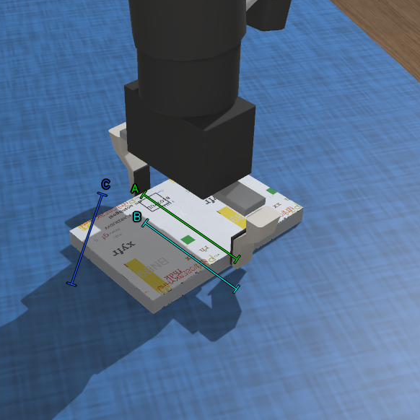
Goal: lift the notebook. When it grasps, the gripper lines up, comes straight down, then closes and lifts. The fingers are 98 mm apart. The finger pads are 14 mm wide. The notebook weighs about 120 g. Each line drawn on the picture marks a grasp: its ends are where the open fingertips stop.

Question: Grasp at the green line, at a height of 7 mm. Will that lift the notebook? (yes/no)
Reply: yes
